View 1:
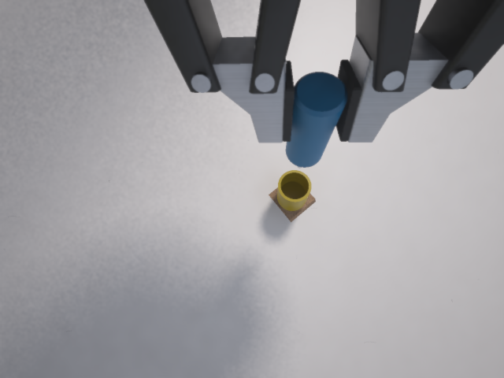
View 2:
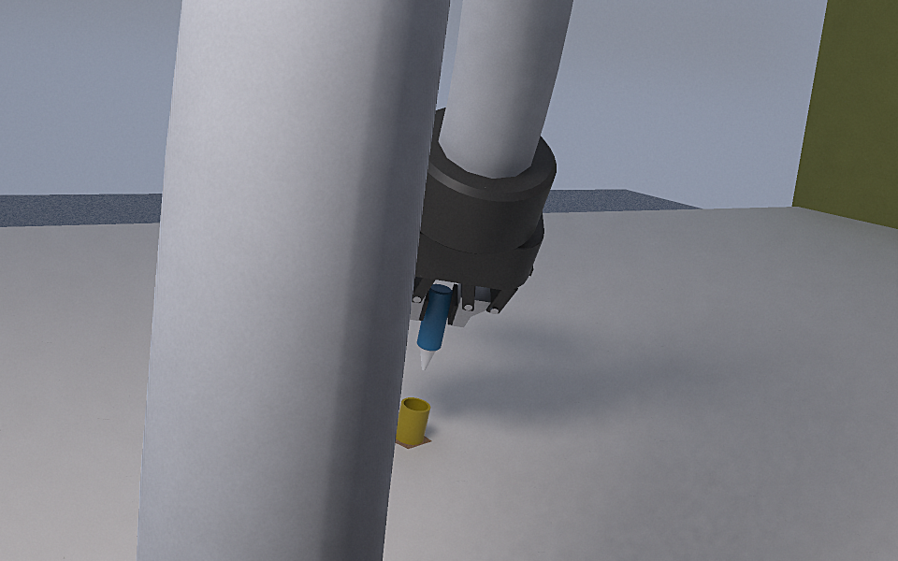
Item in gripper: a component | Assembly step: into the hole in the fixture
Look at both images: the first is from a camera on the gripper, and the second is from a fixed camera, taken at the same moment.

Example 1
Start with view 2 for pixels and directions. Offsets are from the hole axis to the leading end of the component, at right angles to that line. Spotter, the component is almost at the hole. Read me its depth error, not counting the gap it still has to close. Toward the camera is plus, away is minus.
+1.4 mm
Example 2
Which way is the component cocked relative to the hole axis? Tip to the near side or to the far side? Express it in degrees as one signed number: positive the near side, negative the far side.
0
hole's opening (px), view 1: (294, 185)
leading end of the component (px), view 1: (299, 166)
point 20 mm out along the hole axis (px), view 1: (298, 172)
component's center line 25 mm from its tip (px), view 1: (306, 140)
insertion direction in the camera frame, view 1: [0.05, 0.31, 0.95]
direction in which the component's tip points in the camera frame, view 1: [0.04, 0.31, 0.95]
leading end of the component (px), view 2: (423, 369)
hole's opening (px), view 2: (416, 404)
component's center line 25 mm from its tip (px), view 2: (431, 331)
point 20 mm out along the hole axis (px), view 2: (422, 375)
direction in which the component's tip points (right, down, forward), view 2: [-0.20, 0.92, 0.34]
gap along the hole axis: 24.4 mm
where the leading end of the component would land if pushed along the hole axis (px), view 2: (415, 405)
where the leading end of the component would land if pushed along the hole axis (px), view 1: (295, 183)
